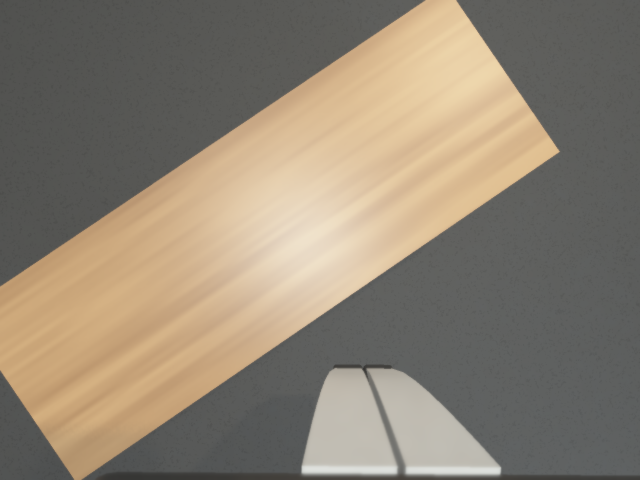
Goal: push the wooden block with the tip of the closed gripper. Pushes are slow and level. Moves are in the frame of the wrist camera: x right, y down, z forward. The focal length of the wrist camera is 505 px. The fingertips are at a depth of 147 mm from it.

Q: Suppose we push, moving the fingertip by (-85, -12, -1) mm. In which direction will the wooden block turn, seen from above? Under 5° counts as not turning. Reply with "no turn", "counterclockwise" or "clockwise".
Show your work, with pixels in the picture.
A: The push goes from (362, 375) to (68, 335).
In the picture, it goes mostly left.
The center of mass is at (274, 234). Projected to the push's height, it's at (266, 232).
The push's line passes below the center of mass.
Pushing left, below the center of mass, turns it clockwise.
Answer: clockwise

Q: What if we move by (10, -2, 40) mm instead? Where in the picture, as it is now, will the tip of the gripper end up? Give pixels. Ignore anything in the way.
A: (380, 340)

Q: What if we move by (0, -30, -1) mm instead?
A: (362, 271)

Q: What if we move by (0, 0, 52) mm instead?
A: (351, 340)

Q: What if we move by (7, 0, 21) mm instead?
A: (377, 358)
